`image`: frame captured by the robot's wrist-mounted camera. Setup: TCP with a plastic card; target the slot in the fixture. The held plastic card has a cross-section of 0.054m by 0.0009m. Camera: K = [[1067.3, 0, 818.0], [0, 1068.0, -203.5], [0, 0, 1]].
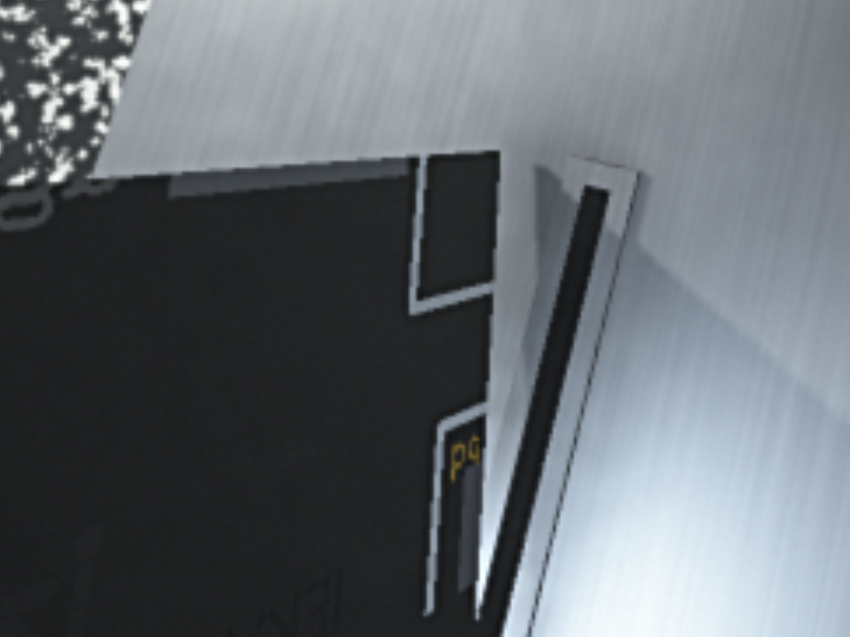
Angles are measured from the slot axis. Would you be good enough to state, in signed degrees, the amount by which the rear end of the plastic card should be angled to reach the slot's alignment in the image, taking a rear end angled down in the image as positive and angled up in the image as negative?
+3.9°
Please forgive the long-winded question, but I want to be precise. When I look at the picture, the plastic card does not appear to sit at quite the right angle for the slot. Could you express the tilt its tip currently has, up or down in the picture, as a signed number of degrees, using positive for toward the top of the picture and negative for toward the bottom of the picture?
-3.9°
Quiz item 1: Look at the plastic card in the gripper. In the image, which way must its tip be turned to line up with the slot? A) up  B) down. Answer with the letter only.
A
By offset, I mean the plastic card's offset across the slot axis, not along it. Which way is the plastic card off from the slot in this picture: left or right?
left
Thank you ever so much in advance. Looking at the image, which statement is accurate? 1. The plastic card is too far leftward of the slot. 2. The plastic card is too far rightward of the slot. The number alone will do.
1
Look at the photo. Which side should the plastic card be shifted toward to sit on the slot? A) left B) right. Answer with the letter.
B
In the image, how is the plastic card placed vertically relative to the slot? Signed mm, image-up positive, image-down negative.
+3.7 mm
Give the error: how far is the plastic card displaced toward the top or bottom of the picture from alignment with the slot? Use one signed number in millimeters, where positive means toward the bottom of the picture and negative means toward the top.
-3.7 mm
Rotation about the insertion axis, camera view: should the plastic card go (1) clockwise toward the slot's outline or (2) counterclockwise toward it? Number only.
1
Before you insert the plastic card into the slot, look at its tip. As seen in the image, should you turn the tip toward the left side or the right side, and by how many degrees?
The left side, 13.4 degrees
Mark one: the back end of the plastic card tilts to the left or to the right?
left
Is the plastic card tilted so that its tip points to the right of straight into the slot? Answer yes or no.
yes
